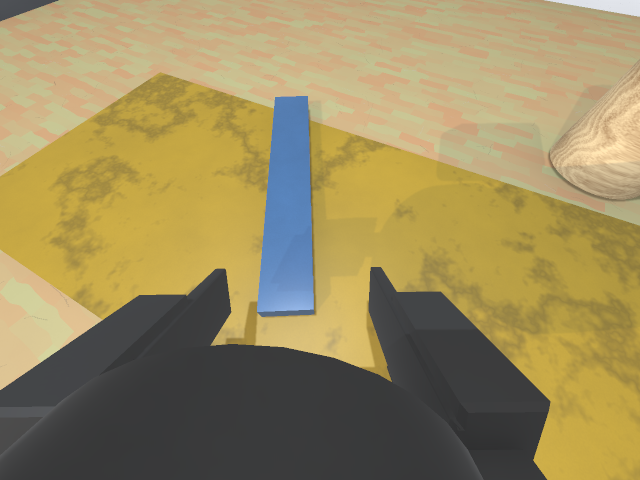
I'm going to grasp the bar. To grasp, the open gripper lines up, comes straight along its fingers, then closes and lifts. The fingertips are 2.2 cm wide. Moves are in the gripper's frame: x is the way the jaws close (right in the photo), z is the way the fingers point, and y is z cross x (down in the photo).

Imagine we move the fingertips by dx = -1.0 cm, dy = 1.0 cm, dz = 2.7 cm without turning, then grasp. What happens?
It's held firmly, and lifts cleanly.
